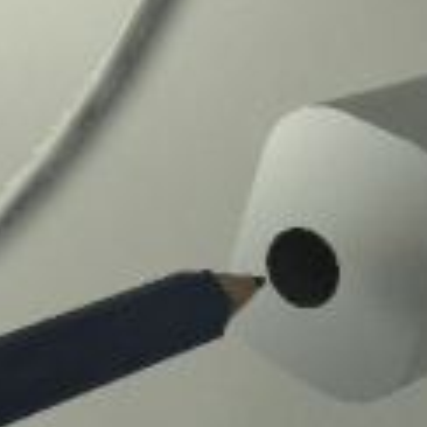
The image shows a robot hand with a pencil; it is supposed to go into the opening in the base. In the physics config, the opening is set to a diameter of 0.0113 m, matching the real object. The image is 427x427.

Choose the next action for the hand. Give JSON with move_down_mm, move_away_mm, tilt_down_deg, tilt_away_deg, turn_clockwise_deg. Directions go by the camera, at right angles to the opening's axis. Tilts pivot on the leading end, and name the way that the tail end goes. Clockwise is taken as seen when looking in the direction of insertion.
{"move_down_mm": 0.4, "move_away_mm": -0.3, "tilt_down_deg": 0, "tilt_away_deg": 0, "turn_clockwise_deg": 0}
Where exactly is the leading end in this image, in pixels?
(262, 280)
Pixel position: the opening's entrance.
(302, 268)
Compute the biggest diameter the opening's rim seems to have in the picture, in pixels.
84 px
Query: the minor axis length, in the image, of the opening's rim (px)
69 px
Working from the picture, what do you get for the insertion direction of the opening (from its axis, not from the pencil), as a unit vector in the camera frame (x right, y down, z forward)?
[0.72, -0.18, 0.67]
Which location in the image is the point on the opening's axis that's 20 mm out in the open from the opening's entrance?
(216, 301)
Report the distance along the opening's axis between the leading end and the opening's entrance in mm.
9.0 mm
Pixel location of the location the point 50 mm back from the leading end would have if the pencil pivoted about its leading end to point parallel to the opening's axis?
(12, 376)
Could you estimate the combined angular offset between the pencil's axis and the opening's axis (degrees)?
0°
